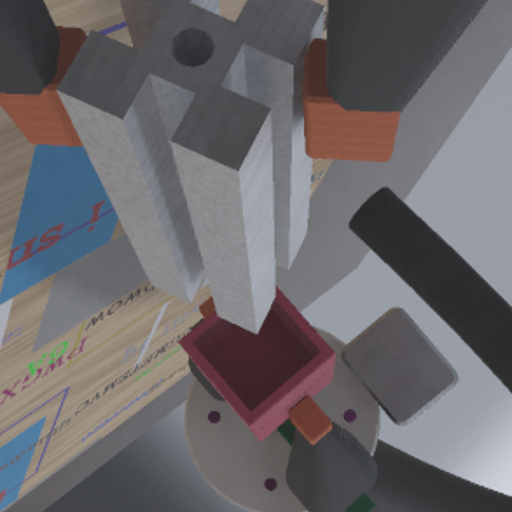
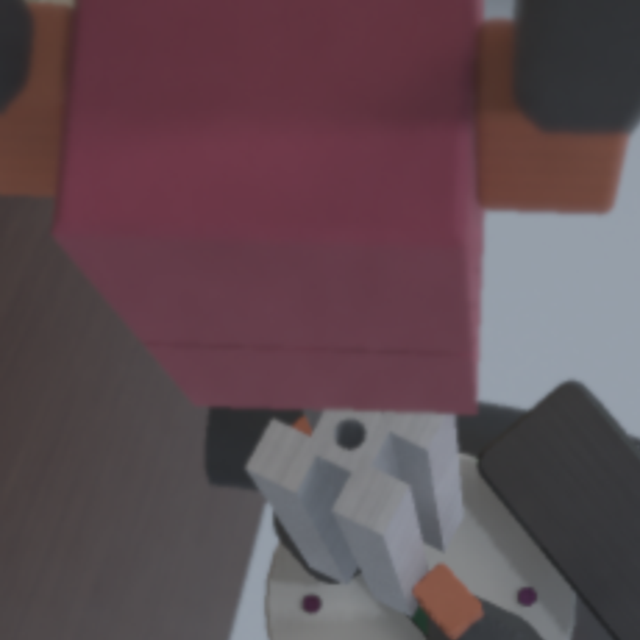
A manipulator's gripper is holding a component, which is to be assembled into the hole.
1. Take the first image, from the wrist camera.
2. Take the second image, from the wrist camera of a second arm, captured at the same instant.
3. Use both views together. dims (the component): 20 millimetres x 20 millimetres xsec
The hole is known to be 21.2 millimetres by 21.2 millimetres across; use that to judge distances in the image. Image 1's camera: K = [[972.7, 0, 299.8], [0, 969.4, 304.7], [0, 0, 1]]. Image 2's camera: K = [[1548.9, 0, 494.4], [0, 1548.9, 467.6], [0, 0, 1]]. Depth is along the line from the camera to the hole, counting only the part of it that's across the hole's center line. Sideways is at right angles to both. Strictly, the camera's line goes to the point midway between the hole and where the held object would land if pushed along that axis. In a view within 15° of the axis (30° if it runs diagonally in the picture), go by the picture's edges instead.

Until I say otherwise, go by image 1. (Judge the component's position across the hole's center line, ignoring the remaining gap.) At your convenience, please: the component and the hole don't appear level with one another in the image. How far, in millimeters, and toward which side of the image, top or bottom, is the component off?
Toward the top, 5.3 mm

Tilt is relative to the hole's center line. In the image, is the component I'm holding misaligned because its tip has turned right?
No

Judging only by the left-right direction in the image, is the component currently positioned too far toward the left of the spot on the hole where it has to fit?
Yes

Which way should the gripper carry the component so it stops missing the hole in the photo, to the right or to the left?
It should carry it to the right.

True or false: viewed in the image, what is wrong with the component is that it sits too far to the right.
False

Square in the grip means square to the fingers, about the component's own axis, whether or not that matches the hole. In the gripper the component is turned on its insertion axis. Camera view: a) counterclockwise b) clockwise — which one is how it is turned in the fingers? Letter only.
b

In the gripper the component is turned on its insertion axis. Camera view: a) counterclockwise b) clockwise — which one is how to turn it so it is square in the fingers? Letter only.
a

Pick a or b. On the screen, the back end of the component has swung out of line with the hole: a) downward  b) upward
b

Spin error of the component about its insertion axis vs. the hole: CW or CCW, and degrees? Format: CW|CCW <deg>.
CCW 24

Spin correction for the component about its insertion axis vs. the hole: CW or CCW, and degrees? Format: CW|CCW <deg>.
CW 24

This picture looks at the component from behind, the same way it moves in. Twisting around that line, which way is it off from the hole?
Counterclockwise.
